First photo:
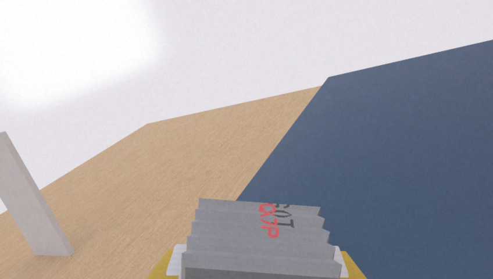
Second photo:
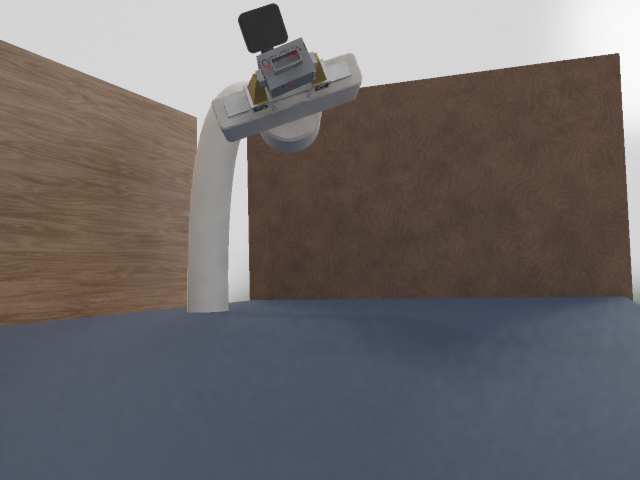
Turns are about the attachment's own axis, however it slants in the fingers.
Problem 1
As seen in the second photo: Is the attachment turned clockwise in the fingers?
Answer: No

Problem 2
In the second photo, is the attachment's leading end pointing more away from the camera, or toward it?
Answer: Toward

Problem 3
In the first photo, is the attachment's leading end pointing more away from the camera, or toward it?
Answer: Away
